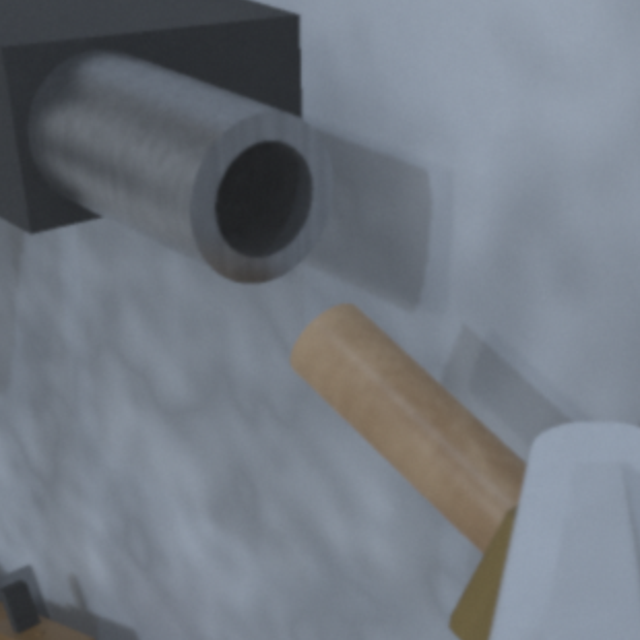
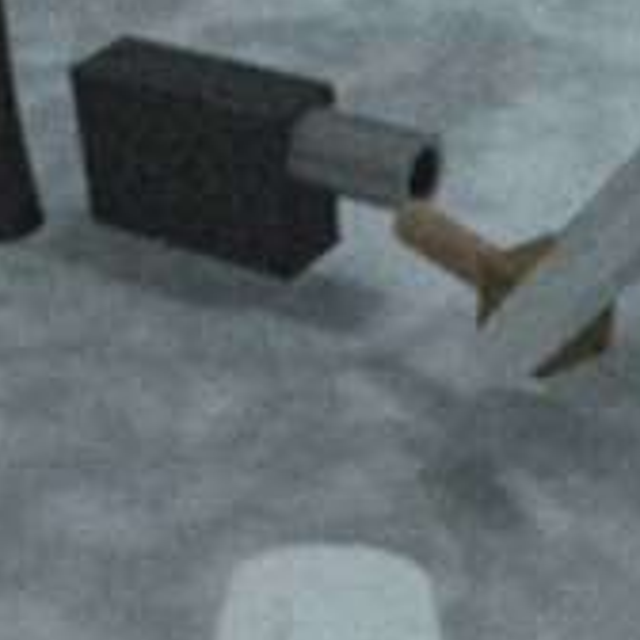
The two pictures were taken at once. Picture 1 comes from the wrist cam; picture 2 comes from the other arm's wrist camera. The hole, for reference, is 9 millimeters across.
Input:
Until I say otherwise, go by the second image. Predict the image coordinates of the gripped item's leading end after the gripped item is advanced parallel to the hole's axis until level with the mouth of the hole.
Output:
(387, 214)

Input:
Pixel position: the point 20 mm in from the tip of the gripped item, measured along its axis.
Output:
(498, 276)

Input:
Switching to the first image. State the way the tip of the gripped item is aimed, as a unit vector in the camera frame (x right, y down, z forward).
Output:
[-0.72, -0.64, 0.28]

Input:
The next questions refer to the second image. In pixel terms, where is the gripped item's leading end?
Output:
(411, 221)

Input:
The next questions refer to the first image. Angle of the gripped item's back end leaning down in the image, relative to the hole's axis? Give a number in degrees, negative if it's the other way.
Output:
16

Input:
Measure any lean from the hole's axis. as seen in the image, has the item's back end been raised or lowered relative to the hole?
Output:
it's been lowered.

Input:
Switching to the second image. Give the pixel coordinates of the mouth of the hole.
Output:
(423, 175)

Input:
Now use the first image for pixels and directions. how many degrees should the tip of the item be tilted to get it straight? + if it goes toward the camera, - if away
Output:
-13°

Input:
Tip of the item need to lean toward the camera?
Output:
No

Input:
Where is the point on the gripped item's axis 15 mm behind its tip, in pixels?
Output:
(457, 463)

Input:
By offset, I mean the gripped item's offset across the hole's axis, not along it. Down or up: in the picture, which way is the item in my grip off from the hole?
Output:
down

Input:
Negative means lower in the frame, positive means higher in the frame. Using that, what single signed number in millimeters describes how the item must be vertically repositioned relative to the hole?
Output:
+7.6 mm

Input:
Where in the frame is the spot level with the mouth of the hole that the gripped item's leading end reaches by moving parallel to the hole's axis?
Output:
(290, 320)

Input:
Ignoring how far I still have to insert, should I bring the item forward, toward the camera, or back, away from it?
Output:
I should bring it forward.

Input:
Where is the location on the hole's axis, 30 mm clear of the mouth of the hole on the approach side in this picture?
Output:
(581, 337)

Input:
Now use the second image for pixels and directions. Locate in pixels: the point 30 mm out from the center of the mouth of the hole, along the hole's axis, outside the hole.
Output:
(599, 220)

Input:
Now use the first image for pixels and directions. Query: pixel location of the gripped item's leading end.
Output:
(326, 338)

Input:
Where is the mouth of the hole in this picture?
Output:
(266, 200)

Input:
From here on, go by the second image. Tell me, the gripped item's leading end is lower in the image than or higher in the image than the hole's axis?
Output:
lower

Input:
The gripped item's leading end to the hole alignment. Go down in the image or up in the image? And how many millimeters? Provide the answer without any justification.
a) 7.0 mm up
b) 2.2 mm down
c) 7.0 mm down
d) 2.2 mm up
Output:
a
